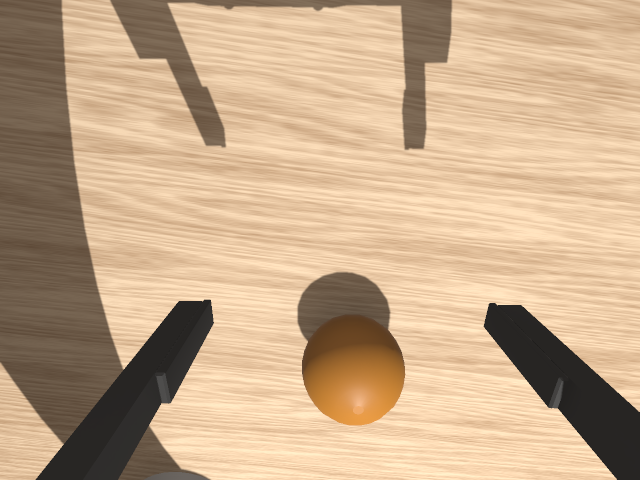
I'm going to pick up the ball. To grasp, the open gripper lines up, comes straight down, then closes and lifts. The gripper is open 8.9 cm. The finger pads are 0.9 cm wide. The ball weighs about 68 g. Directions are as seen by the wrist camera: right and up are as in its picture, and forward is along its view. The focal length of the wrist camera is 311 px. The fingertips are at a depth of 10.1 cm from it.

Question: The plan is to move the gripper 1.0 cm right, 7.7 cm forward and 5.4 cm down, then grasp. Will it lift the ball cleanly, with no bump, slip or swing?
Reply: Yes
